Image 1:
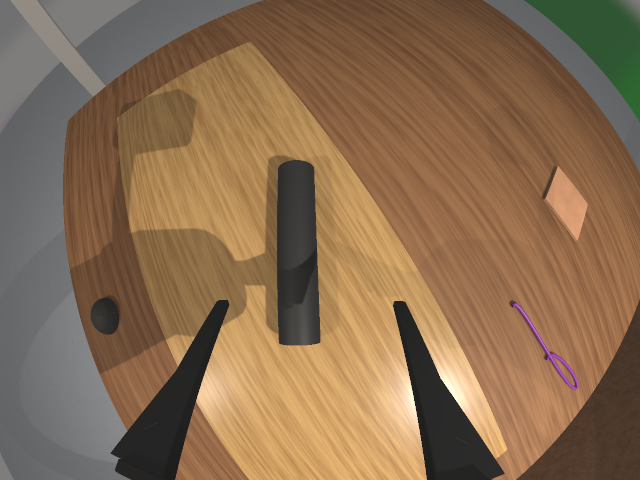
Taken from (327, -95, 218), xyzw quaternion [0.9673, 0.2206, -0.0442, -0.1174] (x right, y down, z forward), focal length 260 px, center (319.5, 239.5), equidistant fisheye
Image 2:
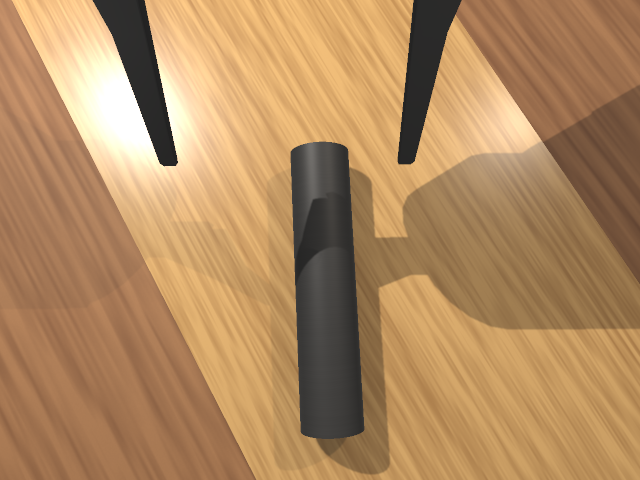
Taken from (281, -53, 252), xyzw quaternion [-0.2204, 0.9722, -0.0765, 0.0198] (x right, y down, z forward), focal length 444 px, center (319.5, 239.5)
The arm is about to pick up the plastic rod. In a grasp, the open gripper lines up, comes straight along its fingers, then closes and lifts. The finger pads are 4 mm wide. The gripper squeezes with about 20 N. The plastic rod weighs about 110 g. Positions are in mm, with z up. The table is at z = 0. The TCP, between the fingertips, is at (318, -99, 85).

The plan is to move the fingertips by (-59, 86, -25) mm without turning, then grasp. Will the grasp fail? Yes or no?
Yes
